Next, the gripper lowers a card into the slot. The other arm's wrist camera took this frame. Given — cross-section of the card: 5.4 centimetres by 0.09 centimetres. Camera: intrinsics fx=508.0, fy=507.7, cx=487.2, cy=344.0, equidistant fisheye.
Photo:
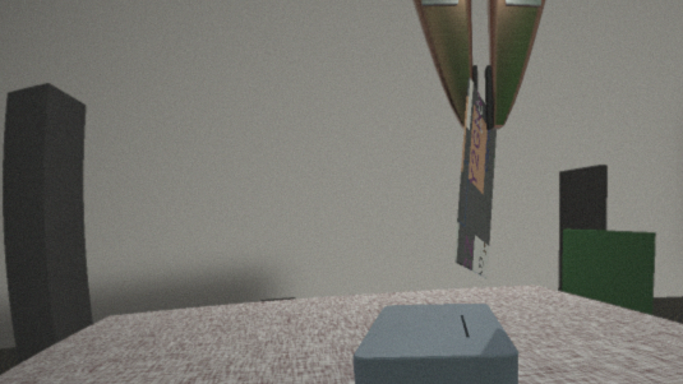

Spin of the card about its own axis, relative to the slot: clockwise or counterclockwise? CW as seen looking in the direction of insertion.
Clockwise

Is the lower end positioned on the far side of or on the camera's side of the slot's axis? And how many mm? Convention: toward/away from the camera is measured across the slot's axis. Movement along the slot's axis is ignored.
Can't tell exactly from this view: somewhere between 14.0 mm to the camera's side and 0.0 mm. A closer look or another angle would help.

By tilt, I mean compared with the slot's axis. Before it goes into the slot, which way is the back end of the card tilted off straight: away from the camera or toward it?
The back end is tilted 12° away from the camera.

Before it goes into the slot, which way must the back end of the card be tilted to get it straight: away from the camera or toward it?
The back end must be tilted 12° toward the camera.

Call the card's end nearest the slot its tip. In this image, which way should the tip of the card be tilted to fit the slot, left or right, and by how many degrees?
Right, 4 degrees

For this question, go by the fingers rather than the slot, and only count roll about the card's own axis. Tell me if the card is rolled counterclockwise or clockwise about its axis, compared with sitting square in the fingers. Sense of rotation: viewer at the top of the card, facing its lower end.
Clockwise
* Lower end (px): (472,271)
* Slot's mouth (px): (464,325)
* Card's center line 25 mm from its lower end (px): (476,219)
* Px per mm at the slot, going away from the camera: 0.4
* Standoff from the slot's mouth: 26.3 mm
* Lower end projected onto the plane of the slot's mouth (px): (473,326)
